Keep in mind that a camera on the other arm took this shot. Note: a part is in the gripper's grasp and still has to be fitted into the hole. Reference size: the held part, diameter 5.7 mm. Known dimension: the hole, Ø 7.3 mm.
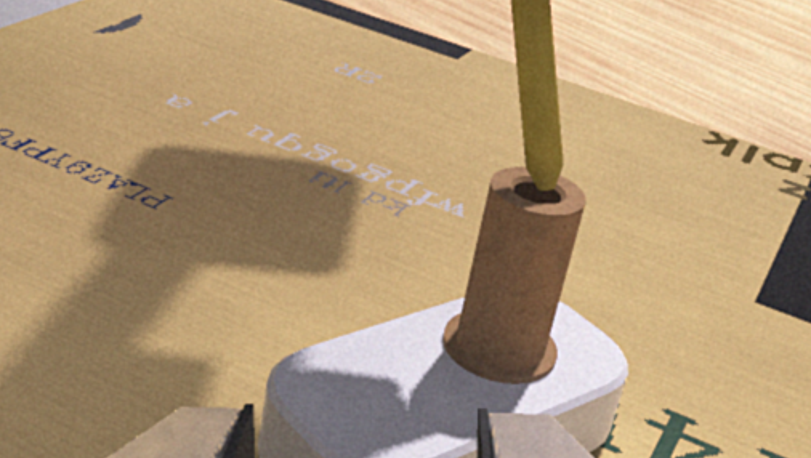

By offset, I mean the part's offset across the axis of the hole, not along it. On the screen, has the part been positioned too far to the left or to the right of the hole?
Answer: It has been positioned too far to the right.

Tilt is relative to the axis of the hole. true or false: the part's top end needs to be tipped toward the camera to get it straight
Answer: true

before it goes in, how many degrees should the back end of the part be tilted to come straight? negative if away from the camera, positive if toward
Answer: +8°

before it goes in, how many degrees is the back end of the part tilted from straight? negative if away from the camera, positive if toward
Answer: -8°

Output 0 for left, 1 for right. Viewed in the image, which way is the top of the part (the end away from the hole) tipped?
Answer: 0

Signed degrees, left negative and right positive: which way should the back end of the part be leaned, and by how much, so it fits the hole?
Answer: +18°

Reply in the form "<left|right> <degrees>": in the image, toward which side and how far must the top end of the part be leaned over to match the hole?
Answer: right 18
